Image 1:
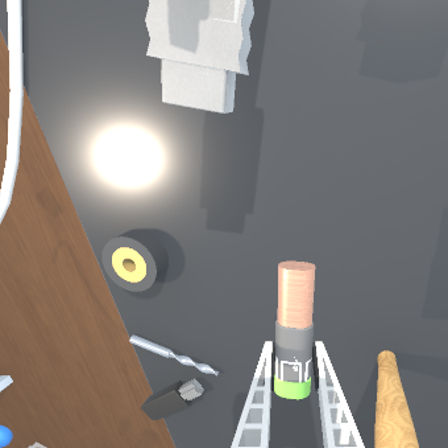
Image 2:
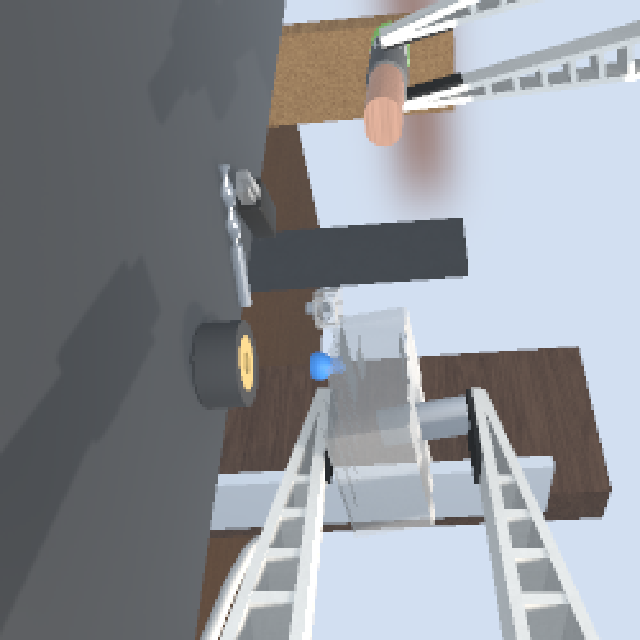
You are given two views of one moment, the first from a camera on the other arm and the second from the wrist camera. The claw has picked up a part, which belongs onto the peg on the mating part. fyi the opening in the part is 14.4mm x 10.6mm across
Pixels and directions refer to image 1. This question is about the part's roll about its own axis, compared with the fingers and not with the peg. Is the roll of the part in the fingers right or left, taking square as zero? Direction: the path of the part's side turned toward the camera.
Right
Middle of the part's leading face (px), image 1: (199, 107)

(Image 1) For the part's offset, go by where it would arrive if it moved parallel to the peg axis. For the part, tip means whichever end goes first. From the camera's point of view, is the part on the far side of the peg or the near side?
The far side

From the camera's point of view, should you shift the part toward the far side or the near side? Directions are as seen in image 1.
The near side
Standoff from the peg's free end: 52 mm
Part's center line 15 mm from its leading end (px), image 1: (201, 52)
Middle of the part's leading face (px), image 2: (381, 345)
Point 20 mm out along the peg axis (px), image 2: (379, 156)

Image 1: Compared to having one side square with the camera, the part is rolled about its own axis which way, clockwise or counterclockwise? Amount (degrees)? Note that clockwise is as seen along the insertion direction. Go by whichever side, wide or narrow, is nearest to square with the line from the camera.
14.7° clockwise
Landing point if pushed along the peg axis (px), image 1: (210, 258)

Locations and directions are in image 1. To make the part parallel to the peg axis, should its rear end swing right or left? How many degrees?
7.3° left

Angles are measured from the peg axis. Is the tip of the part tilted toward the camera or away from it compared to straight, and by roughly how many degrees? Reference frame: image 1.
Away from the camera, 5.3°
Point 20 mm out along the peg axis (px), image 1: (298, 211)
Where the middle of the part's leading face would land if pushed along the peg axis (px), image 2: (389, 231)
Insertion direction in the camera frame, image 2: [0.04, -0.65, 0.76]
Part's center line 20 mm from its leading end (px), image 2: (381, 394)
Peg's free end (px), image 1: (296, 265)

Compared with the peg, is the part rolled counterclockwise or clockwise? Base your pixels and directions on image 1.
Counterclockwise

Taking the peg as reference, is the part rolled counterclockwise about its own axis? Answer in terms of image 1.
Yes
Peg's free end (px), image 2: (383, 122)
